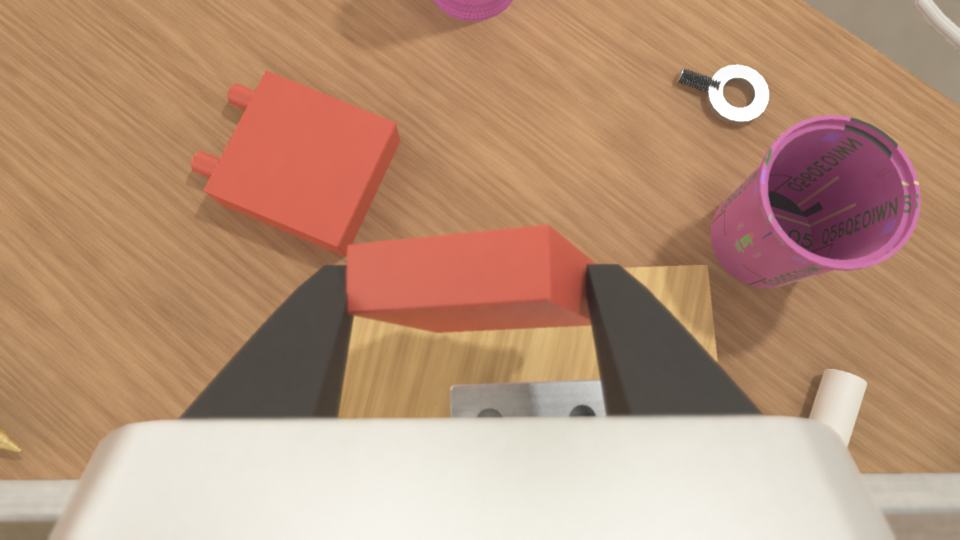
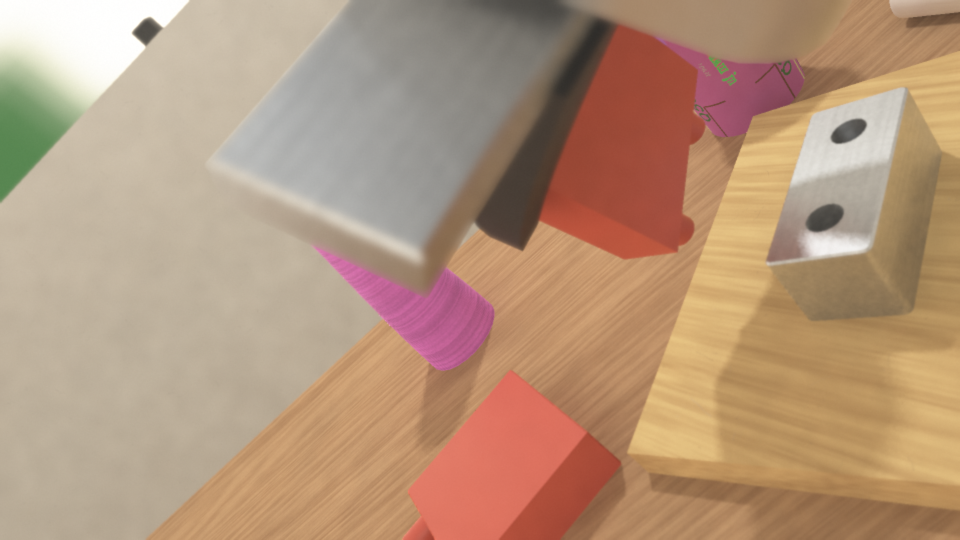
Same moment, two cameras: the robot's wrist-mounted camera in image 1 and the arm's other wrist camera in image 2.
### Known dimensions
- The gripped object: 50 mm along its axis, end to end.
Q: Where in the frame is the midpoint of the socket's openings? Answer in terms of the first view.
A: (536, 420)
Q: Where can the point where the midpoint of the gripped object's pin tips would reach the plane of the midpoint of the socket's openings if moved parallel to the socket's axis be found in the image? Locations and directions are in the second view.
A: (707, 205)
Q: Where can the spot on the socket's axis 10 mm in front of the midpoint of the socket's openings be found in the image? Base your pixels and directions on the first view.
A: (540, 421)
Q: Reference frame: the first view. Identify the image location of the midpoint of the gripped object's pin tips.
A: (527, 305)
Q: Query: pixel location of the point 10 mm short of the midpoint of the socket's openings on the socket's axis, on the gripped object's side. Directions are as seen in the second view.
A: (812, 134)
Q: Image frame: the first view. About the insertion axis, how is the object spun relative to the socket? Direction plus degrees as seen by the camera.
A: CW 2°
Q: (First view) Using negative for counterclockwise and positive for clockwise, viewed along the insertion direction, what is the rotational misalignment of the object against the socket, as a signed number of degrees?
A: +2°
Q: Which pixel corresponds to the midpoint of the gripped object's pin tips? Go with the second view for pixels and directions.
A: (688, 181)
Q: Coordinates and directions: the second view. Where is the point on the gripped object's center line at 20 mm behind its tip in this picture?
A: (625, 143)
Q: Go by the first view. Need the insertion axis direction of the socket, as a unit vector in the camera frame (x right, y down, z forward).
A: [-0.01, 0.19, 0.98]
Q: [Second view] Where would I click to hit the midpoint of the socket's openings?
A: (836, 172)
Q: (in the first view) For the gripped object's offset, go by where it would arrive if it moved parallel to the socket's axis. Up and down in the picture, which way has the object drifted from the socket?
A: Up
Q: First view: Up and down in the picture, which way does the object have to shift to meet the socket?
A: Down
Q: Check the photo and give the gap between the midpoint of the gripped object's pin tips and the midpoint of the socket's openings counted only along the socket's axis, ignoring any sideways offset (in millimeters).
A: 7.7
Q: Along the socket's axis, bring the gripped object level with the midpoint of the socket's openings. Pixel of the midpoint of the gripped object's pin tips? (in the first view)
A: (525, 310)
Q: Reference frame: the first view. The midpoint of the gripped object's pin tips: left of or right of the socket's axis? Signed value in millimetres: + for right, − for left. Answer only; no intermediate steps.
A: -2.3
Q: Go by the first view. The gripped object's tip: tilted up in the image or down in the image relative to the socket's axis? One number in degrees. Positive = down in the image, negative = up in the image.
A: -1
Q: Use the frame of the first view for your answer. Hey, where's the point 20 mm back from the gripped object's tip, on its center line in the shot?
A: (499, 294)
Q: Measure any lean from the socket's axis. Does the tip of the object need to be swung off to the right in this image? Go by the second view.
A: No.
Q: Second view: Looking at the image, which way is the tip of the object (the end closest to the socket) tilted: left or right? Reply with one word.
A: right
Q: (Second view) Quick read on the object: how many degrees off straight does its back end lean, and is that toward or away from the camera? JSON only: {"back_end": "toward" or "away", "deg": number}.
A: {"back_end": "toward", "deg": 18}
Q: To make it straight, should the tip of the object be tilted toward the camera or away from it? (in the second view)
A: The tip should be tilted 18° toward the camera.
